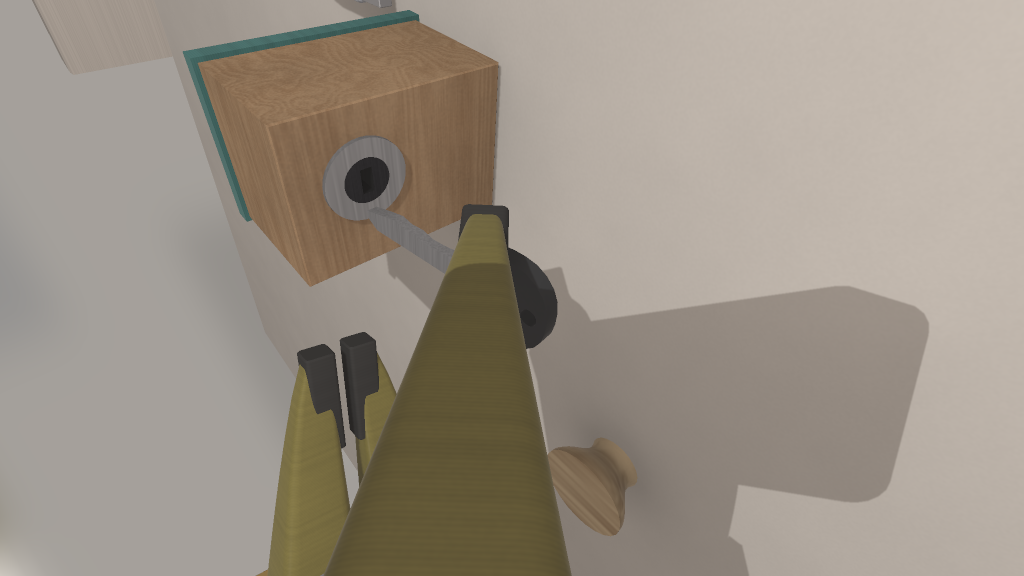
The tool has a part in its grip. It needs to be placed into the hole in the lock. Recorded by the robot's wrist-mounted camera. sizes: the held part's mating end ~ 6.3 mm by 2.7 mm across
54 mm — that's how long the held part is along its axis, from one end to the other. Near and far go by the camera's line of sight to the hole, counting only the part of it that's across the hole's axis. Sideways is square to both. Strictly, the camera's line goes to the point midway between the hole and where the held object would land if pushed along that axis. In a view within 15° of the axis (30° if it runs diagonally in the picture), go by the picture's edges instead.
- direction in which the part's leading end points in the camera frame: [-0.77, -0.48, 0.42]
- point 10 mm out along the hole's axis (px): x=389, y=199
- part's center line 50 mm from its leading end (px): x=535, y=314
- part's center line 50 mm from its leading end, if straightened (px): x=507, y=333
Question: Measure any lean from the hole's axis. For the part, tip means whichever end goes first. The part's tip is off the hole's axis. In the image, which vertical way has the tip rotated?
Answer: Down
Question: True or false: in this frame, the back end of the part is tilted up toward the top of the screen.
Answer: True
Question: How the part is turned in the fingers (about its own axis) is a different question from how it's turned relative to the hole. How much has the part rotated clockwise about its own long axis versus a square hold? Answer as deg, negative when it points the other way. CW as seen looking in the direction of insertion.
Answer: 3
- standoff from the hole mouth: 6.5 mm
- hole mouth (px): x=367, y=180
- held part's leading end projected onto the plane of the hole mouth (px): x=358, y=199
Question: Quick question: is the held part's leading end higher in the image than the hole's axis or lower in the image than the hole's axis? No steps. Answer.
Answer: lower
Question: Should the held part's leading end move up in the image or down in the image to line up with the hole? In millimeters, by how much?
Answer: up, 5.0 mm
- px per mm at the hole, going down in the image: 4.1
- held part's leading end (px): x=372, y=211
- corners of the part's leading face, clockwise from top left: x=367, y=210, x=376, y=206, x=377, y=213, x=368, y=217
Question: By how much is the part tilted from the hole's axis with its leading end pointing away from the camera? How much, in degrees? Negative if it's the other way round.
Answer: -5
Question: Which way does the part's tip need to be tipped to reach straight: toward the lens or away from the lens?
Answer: Away from the lens, by 5°.
